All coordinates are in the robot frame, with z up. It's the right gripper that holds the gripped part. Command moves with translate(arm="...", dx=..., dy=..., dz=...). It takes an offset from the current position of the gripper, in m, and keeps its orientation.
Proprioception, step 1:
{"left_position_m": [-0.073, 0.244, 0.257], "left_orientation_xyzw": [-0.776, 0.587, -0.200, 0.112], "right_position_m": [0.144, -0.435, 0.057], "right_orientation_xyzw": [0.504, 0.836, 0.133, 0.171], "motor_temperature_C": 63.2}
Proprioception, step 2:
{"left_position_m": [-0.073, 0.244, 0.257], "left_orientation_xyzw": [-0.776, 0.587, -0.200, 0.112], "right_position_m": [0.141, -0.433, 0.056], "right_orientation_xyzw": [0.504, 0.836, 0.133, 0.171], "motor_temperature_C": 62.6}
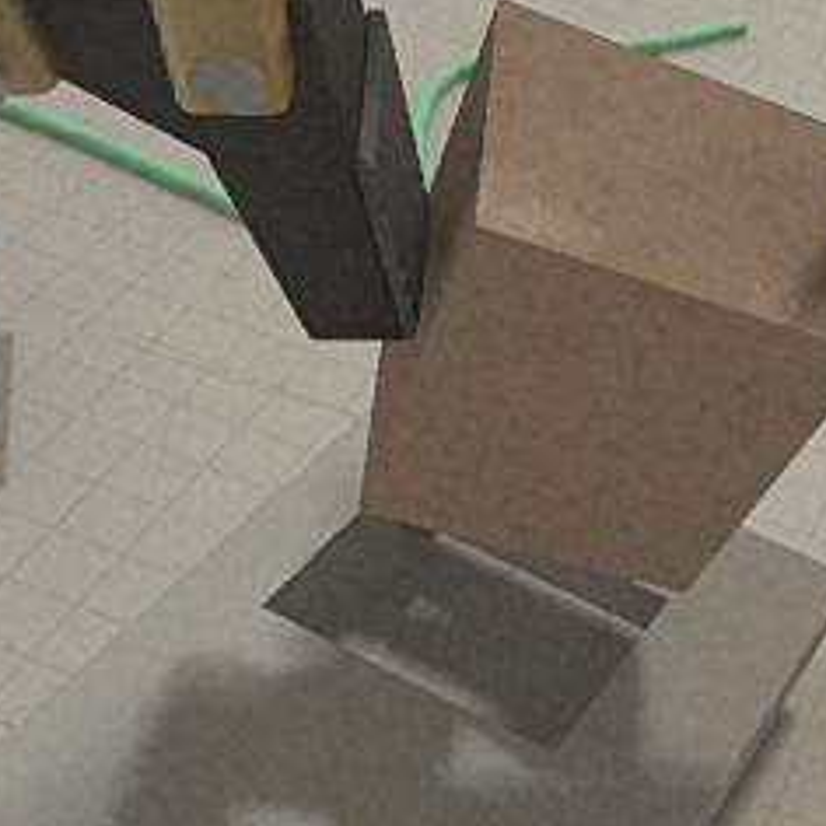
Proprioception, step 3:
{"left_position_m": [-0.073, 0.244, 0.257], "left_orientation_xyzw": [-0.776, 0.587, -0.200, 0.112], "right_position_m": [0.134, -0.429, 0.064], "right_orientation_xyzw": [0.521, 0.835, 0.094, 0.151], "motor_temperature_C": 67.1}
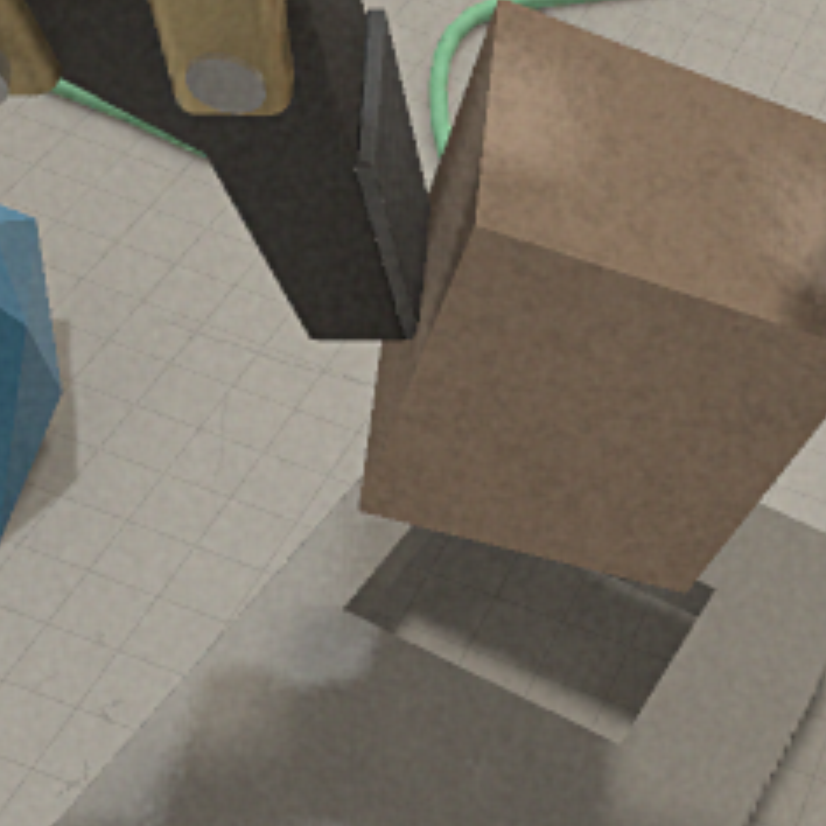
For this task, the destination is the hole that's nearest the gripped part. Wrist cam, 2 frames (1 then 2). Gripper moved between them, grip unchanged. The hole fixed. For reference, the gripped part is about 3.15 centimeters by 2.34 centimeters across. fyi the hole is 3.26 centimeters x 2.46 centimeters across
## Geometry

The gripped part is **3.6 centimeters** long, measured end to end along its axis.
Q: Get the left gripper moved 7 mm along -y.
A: translate(arm="left", dx=0.000, dy=-0.007, dz=0.000)
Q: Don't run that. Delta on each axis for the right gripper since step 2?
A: [-0.007, 0.004, 0.008]
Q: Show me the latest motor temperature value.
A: 67.1 C
